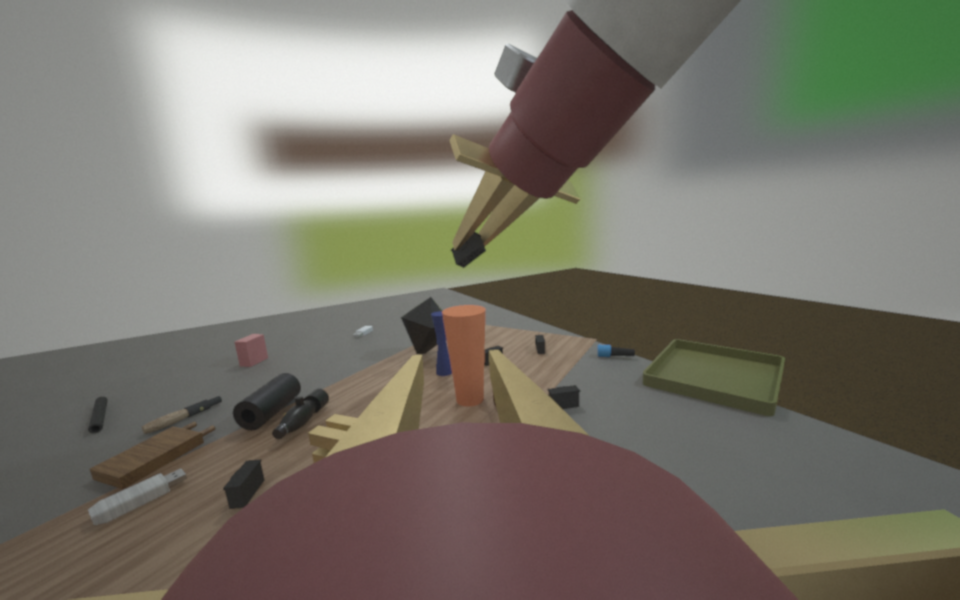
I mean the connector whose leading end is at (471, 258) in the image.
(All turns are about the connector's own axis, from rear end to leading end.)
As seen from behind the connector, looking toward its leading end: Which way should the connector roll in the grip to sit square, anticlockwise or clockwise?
Clockwise
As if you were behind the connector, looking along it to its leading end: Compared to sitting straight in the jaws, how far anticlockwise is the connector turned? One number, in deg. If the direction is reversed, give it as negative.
18
